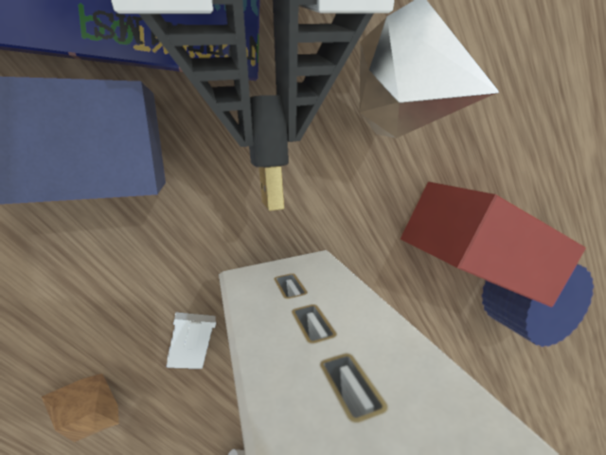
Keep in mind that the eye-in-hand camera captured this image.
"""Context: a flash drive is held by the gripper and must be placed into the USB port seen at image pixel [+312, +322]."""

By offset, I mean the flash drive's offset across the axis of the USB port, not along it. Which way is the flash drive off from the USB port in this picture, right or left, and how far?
Left, 7 mm
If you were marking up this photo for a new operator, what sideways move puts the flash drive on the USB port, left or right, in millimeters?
Right, 7 mm
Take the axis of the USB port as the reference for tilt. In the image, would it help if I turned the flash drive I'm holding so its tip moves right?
Yes
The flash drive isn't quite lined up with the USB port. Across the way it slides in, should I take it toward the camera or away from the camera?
toward
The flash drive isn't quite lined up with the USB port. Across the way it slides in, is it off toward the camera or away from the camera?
away
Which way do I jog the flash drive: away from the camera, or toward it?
toward
